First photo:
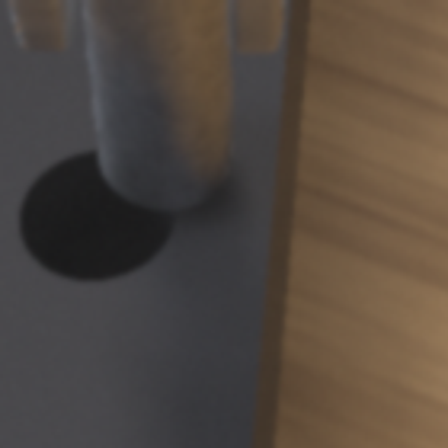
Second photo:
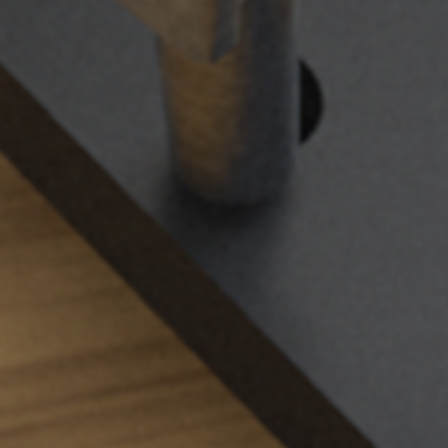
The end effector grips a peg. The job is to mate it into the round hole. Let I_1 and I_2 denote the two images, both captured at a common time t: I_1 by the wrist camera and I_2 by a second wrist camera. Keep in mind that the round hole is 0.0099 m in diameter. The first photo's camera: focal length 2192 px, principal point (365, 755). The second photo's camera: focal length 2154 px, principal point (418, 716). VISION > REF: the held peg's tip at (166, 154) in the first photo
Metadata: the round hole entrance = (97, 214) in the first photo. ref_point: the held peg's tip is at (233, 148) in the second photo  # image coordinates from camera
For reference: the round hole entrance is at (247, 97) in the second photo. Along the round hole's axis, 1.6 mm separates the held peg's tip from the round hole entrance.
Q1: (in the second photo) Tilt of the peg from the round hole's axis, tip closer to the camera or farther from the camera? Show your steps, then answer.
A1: If it were straight, the peg would be seen about 39° from end-on
It's seen about 36° from end-on
Its tail end leans 39 - 36 = 3° closer to the camera, so its tip points farther from the camera
Final answer: farther

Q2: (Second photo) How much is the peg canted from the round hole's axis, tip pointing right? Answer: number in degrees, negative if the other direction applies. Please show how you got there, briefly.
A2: Tip at (233, 148)
10 mm back along its center line: (227, 44)
If it were straight, that would be at (243, 37)
The difference has a component of 15.7 px left
At about 17.32 px/mm, that's 15.7 / 17.32 = 0.9 mm
Its tail end leans asin(0.9 / 10) = 5° that way, so its tip points right
Final answer: 5

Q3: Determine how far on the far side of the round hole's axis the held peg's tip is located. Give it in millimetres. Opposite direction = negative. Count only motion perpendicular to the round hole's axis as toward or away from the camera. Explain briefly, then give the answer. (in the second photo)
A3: The second photo: tip at (233, 148), round hole at (247, 97)
The first photo: tip at (166, 154), round hole at (97, 214)
Let g be the gap along the axis, d the offset away from the second photo's camera, and s the offset to the right in the second photo
s ≈ -0.6 mm
In the second photo it looks -3.1 mm out along the axis: 0.64 g + 0.77 d = -3.1
In the first photo it looks 2.5 mm out along the axis: 0.62 g - 0.35 d + 0.7 s = 2.5
Solving: g = 1.7 mm, d = -5.4 mm
Final answer: -5.4
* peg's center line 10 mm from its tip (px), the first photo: (159, 46)
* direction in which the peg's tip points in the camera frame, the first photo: [-0.04, 0.36, 0.93]
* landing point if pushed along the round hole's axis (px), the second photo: (232, 164)
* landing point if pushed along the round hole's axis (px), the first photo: (170, 170)
